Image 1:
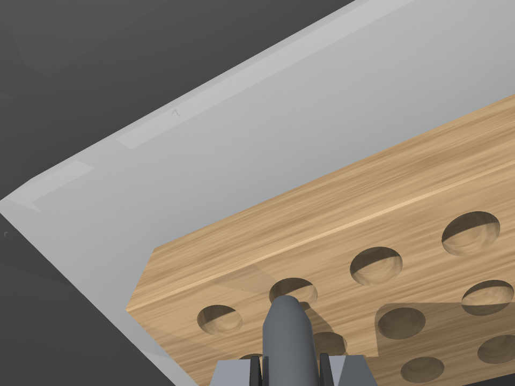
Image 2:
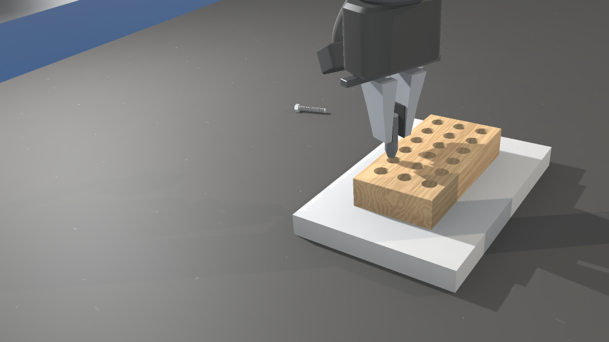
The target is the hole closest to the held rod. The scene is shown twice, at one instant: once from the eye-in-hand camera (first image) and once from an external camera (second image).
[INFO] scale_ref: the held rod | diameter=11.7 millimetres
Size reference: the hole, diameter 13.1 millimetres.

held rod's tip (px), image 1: [285, 305]
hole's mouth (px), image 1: [293, 295]
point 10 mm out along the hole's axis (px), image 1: [295, 326]
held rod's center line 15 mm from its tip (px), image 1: [289, 358]
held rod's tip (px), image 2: [391, 156]
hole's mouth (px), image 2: [393, 160]
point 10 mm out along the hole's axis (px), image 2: [393, 150]
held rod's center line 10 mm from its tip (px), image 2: [391, 146]
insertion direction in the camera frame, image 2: [0.07, 0.88, 0.48]
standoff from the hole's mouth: 4.2 mm
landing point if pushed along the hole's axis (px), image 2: [391, 160]
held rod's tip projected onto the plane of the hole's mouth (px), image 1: [285, 293]
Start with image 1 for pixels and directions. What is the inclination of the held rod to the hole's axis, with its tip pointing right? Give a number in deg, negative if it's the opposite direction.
-1
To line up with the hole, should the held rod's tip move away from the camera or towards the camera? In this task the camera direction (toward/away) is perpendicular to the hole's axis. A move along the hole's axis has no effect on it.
away
